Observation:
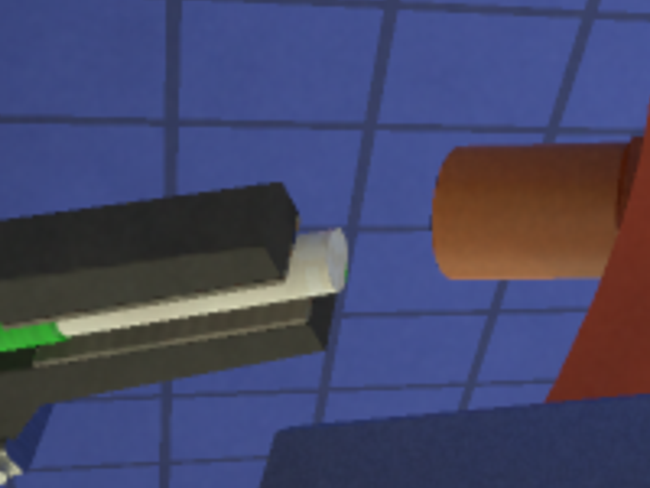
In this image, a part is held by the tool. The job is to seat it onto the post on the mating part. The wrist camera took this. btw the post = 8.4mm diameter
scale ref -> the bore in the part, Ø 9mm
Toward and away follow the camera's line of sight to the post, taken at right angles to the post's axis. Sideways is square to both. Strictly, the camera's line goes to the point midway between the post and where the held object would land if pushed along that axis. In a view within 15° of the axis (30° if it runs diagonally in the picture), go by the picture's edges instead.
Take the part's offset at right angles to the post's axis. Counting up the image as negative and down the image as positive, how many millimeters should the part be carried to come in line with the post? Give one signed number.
+3.5 mm

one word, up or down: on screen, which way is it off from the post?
up

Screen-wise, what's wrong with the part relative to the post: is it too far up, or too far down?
It's too far up on the screen.

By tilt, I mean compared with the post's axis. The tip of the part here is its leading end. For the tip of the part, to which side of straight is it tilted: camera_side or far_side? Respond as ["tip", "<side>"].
["tip", "far_side"]

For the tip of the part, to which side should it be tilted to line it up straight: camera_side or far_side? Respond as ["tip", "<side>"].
["tip", "camera_side"]

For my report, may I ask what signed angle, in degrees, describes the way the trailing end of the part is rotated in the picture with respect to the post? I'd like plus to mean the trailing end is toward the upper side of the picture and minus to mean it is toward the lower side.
-8°

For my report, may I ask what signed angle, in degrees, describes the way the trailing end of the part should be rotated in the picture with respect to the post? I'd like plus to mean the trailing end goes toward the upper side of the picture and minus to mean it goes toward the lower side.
+8°

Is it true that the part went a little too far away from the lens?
No

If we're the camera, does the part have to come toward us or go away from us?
away from us

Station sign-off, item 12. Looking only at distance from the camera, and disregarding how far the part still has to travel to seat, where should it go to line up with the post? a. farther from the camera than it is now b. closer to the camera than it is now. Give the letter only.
a
